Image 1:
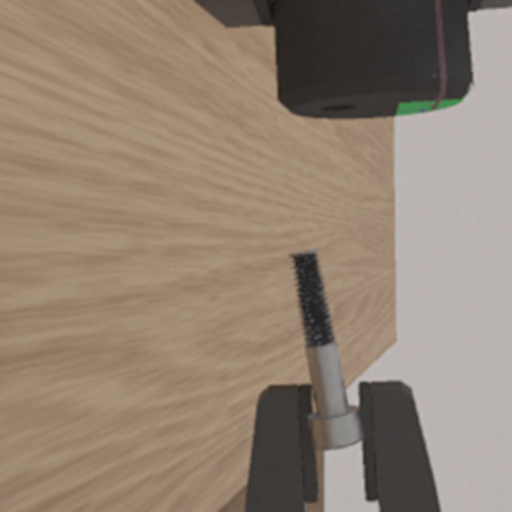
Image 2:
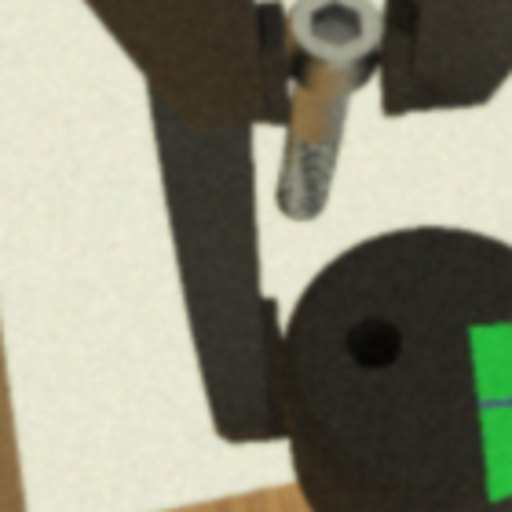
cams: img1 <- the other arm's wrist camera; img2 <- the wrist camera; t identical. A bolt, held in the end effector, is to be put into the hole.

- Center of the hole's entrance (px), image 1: (338, 108)
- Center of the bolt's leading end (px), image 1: (303, 251)
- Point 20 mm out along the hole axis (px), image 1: (344, 213)
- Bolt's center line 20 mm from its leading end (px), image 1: (324, 365)
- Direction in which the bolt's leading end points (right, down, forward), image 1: [-0.18, -0.97, 0.16]
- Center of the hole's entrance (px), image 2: (374, 342)
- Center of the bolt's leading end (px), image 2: (300, 200)
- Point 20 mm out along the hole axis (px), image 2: (374, 270)
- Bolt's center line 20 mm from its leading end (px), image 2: (320, 101)
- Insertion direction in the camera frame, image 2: [0.09, 0.45, 0.89]
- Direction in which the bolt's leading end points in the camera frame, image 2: [-0.05, 0.46, 0.89]
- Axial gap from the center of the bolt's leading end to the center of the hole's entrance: 26.4 mm
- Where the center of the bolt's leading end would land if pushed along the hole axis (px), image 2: (308, 301)
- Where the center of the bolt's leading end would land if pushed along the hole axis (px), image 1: (296, 105)

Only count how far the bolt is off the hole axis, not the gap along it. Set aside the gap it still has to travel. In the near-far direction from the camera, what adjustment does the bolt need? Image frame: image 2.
Move it nearer the camera.

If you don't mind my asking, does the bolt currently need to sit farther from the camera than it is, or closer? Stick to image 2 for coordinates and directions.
closer

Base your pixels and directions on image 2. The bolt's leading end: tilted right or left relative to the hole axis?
Left

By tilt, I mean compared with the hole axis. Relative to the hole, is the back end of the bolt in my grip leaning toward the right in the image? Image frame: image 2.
Yes

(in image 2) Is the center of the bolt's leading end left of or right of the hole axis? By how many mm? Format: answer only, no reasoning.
7.9 mm left

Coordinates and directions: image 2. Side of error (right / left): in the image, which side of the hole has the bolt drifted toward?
Left

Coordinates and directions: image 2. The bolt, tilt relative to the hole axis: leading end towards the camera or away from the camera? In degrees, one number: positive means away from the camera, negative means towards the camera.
-1
